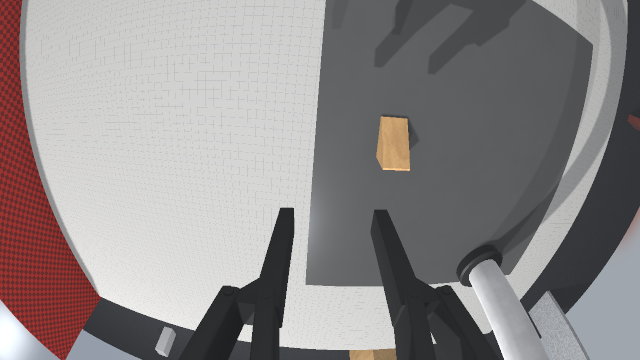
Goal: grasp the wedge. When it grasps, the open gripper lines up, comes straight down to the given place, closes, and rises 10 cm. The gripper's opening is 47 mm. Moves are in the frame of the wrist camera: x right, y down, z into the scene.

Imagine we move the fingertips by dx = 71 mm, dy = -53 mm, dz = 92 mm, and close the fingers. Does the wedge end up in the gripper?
No
